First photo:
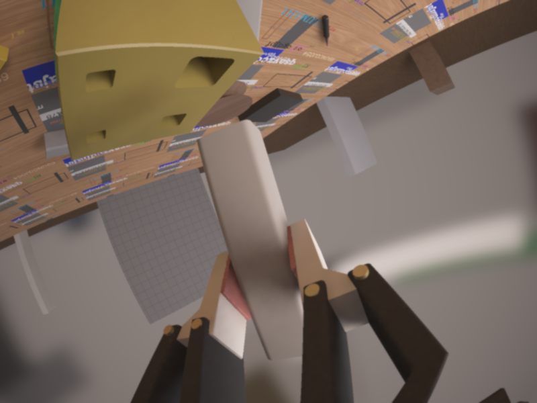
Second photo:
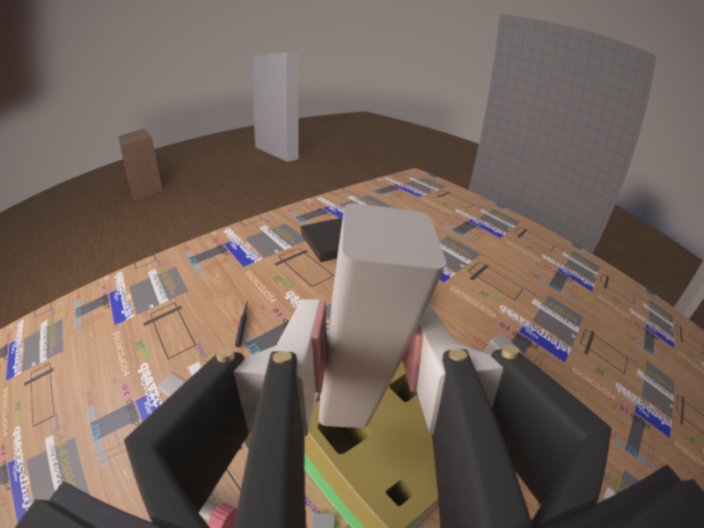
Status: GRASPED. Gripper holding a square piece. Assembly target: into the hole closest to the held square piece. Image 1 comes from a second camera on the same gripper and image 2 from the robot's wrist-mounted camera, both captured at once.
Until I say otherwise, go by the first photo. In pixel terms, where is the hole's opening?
[204, 73]
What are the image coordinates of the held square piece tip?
[230, 135]
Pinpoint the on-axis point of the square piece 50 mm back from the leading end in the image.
[260, 238]
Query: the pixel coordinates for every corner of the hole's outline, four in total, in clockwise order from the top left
[192, 56], [237, 59], [213, 86], [173, 88]
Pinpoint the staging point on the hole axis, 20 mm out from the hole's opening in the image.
[215, 104]
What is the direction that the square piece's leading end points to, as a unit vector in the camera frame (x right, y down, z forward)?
[-0.29, -0.96, 0.00]
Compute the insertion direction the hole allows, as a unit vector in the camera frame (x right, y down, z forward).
[-0.37, -0.93, -0.04]
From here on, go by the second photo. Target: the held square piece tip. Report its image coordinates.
[344, 404]
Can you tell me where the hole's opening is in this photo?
[344, 430]
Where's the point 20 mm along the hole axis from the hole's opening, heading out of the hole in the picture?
[345, 417]
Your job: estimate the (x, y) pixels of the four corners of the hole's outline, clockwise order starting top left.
[315, 425], [348, 405], [373, 433], [339, 456]
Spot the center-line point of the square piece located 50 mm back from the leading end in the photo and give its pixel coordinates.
[359, 355]
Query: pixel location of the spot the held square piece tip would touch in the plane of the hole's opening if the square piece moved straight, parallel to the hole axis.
[342, 430]
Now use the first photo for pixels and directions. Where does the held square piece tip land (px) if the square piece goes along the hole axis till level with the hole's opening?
[205, 71]
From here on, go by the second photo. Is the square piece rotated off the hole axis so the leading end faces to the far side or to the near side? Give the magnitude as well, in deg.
far side, 3°
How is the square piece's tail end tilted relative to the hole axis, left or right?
right
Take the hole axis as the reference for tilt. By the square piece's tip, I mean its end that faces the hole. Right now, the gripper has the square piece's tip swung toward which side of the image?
Left
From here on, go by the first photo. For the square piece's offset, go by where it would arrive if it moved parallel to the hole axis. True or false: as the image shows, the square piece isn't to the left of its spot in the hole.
True
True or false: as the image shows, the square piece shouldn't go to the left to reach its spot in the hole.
False
